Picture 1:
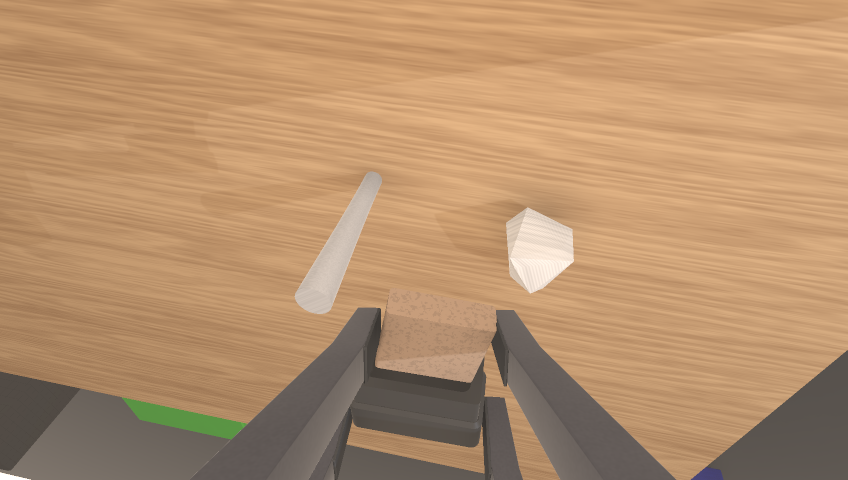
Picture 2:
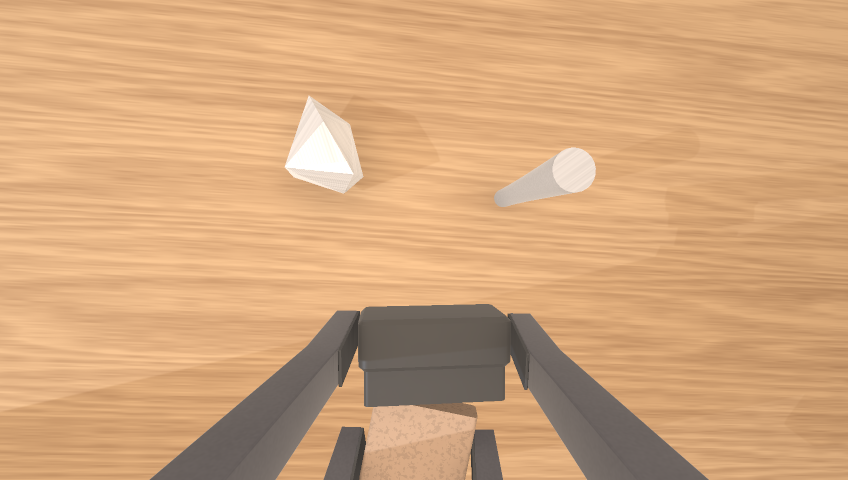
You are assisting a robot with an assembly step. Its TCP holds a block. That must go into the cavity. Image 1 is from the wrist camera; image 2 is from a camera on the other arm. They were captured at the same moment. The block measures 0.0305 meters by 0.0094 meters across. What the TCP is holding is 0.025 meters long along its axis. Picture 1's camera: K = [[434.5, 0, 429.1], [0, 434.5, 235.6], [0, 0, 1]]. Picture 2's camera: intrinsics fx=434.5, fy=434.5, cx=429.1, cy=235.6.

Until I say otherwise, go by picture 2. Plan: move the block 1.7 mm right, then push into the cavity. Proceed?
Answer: No. Tilt the block's tail end 11° right, pivoting on its leading end. Turn it 7° clockwise, as seen from its tail end. Then make that move, and guide it straight in.
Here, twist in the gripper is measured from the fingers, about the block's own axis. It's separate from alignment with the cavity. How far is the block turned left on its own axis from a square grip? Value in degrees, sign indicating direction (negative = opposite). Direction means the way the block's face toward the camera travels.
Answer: -2
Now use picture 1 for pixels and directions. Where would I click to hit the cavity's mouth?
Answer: [419, 367]
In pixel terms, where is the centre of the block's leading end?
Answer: [424, 362]
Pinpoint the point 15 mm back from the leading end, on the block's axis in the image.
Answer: [435, 332]
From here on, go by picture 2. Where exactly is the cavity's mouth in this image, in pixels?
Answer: [432, 391]
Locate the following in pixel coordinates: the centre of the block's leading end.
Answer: [426, 401]
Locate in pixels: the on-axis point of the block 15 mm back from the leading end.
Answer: [417, 450]
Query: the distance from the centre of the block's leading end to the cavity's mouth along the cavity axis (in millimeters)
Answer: 3.2
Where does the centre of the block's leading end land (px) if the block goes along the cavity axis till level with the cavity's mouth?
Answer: [426, 391]
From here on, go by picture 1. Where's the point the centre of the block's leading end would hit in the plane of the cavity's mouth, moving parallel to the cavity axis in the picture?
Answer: [424, 368]
